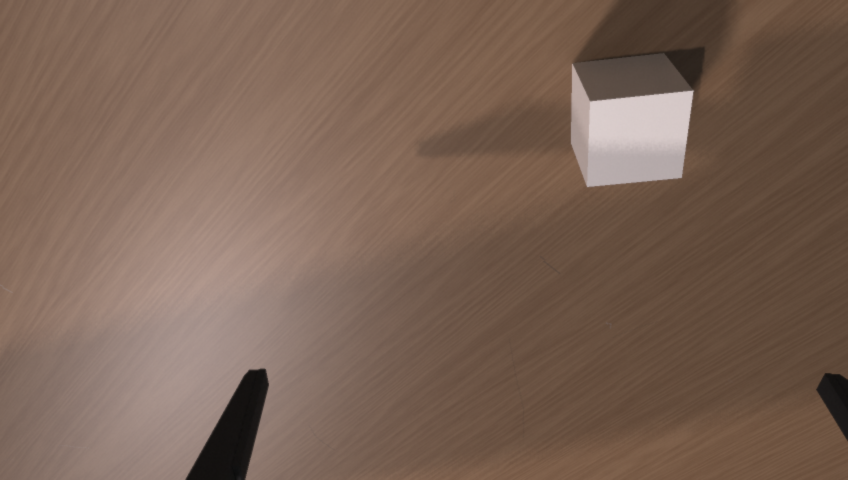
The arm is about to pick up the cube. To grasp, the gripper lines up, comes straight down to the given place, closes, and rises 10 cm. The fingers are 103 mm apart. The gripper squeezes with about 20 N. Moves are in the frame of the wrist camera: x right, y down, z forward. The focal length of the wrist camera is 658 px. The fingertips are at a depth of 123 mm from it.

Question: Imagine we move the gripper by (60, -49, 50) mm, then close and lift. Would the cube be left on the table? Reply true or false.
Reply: true

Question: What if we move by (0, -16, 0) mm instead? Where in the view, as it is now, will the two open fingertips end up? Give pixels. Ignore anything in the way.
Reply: (269, 291) and (821, 296)

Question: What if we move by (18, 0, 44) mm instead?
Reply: (381, 340) and (787, 343)

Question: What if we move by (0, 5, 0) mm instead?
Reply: (267, 402) and (819, 407)

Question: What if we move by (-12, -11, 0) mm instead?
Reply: (204, 319) and (756, 323)

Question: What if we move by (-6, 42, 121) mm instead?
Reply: (330, 421) and (608, 423)
